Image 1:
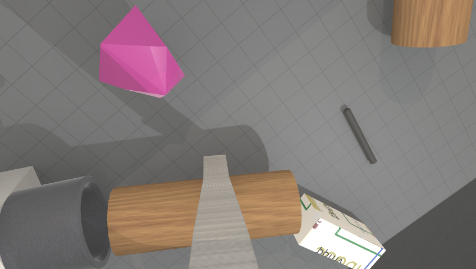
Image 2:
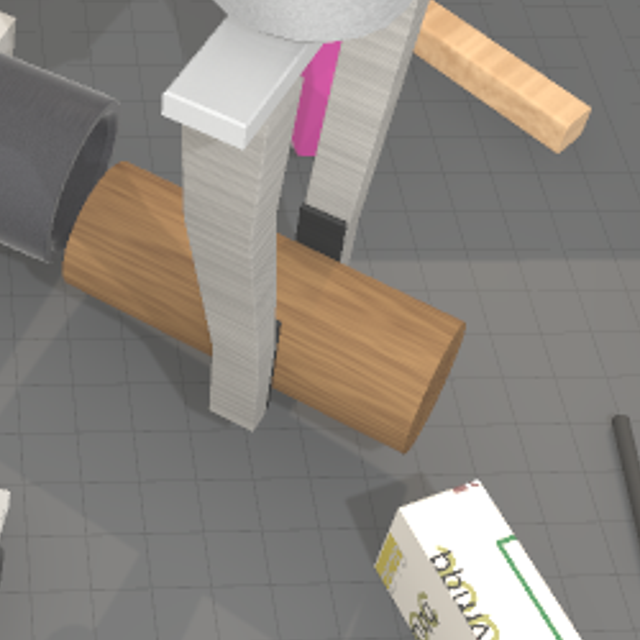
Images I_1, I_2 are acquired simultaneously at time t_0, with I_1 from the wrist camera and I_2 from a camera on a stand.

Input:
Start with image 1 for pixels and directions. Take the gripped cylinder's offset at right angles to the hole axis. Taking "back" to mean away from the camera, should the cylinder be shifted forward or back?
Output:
forward
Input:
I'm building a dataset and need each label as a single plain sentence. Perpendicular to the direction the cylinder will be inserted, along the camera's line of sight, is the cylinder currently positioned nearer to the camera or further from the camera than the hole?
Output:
It is positioned further from the camera.
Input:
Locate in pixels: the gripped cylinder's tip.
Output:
[117, 220]
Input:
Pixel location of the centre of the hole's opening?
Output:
[96, 220]
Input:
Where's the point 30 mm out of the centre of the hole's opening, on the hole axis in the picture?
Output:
[162, 206]
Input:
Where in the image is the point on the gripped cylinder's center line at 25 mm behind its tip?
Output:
[169, 214]
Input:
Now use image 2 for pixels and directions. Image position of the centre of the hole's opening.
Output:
[84, 182]
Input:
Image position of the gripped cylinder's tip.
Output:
[98, 222]
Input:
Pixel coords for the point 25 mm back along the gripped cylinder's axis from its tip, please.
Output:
[190, 268]
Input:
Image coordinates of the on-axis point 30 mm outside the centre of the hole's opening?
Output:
[200, 230]
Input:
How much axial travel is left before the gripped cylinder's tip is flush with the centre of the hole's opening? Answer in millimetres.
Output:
6.8 mm
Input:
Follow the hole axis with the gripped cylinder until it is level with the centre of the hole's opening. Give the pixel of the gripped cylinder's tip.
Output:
[72, 211]
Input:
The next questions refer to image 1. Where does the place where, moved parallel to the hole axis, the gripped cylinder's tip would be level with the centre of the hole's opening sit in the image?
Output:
[102, 224]
